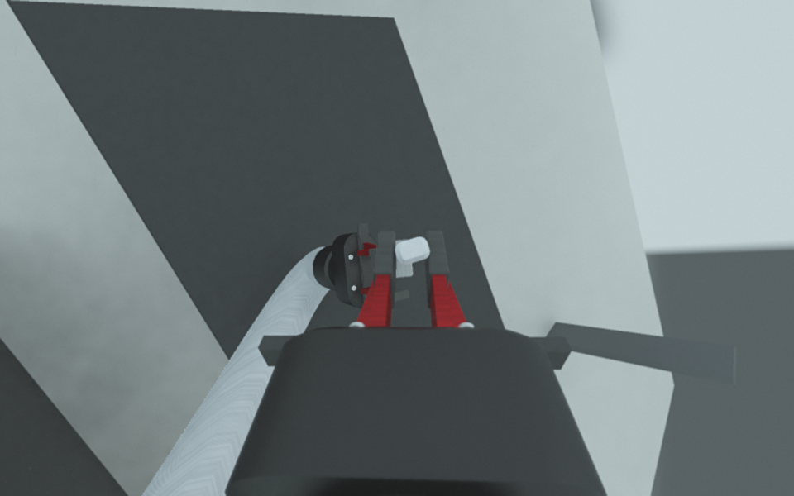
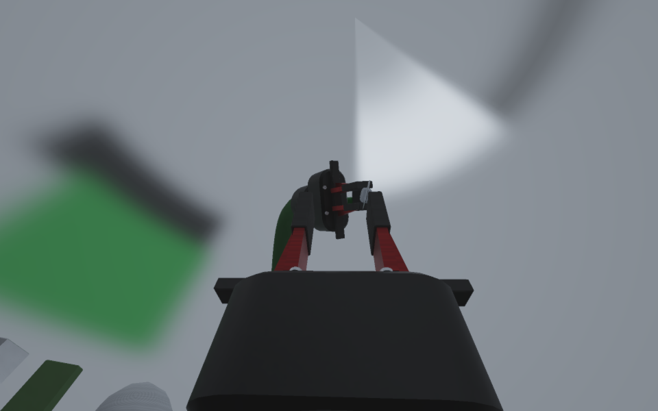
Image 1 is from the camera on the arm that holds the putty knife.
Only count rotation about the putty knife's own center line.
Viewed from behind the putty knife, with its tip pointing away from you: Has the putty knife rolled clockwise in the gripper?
no

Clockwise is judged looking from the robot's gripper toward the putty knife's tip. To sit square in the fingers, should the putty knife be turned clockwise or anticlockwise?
clockwise

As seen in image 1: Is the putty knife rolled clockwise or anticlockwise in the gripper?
anticlockwise

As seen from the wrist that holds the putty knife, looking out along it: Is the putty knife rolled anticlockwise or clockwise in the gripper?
anticlockwise
